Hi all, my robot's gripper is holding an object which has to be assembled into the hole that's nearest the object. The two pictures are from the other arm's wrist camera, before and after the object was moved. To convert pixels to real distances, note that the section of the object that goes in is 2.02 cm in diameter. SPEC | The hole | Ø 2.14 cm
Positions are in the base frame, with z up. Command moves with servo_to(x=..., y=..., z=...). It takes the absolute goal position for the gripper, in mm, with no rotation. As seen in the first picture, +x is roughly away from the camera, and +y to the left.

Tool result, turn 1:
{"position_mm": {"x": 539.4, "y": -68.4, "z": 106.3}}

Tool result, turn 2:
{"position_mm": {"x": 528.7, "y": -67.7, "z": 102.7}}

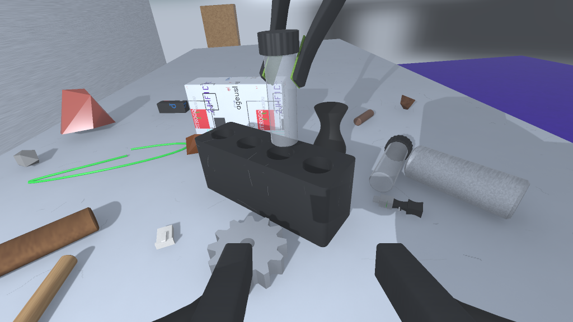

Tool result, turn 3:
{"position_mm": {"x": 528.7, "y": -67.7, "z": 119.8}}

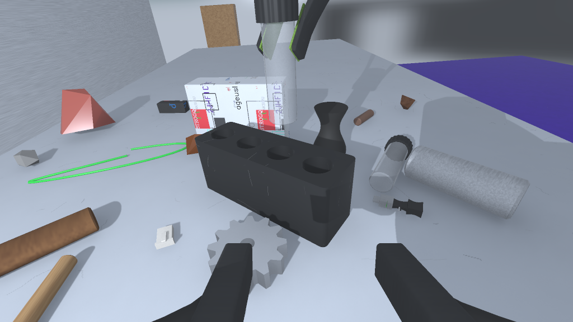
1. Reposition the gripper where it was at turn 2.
servo_to(x=528.7, y=-67.7, z=102.7)
